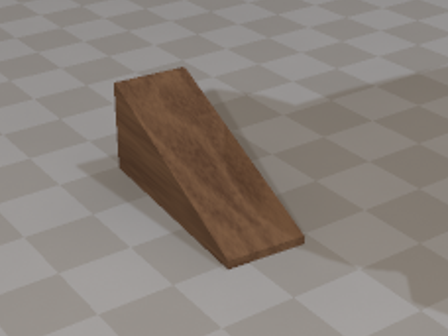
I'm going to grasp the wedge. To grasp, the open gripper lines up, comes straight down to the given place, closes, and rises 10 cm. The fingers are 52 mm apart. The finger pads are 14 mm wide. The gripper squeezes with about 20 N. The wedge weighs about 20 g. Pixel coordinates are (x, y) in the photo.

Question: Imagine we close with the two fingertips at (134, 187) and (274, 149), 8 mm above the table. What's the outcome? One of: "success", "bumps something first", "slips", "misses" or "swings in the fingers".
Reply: success
